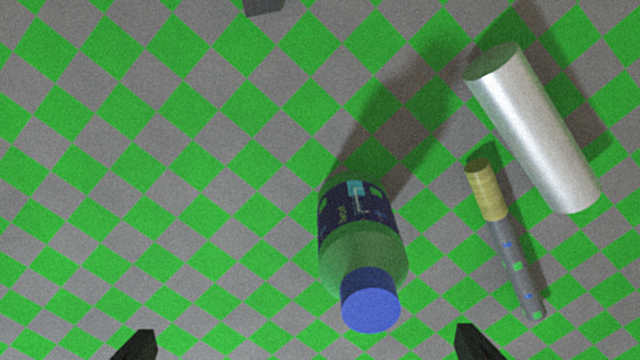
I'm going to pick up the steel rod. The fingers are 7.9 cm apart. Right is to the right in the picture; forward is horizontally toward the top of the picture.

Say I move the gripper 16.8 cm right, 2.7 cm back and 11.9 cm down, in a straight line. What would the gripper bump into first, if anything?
Nothing

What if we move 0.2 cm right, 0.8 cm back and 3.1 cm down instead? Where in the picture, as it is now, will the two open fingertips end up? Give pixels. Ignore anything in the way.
(195, 285) and (431, 281)

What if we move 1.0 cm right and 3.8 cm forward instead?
(173, 213) and (520, 208)
